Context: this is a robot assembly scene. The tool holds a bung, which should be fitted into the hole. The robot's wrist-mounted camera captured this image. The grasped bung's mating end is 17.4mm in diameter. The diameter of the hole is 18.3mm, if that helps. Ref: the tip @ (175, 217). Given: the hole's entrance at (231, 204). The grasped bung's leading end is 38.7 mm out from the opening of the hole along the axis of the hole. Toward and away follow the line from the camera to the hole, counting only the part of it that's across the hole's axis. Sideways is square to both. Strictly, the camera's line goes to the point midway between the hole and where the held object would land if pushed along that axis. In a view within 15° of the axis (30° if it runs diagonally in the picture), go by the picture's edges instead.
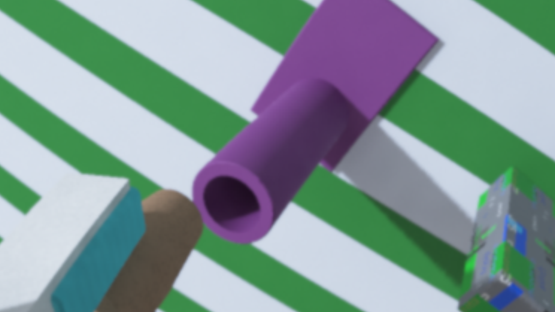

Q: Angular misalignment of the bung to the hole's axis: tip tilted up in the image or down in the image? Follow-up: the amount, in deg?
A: 0 degrees
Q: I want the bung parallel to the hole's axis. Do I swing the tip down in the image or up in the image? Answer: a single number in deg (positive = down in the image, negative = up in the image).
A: 0
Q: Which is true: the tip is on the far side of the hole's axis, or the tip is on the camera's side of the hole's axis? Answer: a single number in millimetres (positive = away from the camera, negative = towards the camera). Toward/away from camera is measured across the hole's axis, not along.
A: -21
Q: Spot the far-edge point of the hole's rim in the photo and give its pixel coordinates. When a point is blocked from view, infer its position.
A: (215, 221)
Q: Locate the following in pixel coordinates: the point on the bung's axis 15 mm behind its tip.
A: (137, 258)
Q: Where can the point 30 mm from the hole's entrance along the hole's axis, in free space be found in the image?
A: (178, 267)
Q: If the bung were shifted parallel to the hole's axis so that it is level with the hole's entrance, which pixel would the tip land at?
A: (252, 139)
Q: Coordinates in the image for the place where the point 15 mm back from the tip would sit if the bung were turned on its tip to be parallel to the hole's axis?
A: (137, 258)
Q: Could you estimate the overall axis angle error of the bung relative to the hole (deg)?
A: 0
